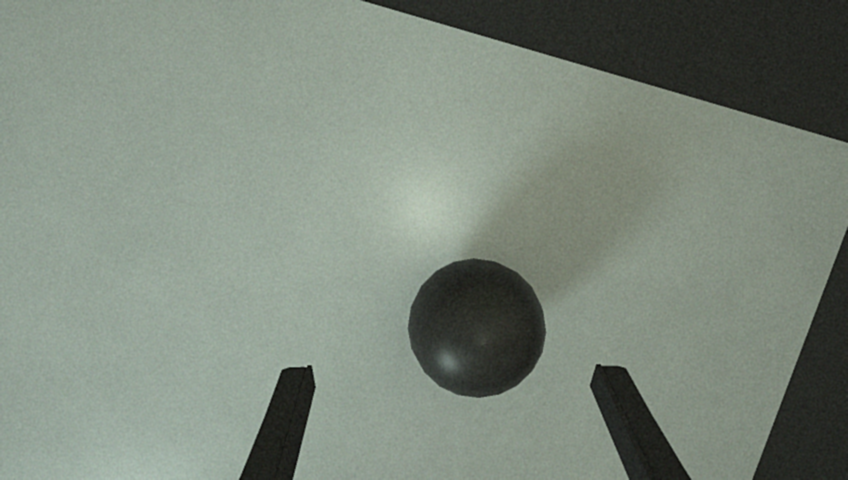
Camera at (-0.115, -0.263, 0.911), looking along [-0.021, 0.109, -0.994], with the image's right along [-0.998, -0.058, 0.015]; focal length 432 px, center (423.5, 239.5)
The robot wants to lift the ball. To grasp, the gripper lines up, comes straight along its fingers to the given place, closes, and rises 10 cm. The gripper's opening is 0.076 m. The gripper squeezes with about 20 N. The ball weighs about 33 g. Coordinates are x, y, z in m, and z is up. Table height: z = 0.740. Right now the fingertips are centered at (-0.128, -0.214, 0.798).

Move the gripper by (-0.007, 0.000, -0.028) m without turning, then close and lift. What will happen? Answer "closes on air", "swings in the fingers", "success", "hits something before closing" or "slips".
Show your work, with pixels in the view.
Open fingertips: (356, 340) and (580, 339)
Their height above the table: 0.030 m
Way in: clear.
The fingers overlap it by 0.017 m from their tips.
Width at the pads: 0.044 m
Once gripped, the pads press on it about 20° from head-on.
Weight: about 33 g
Center of mass: (475, 326)
The pads can hold that.
Answer: success
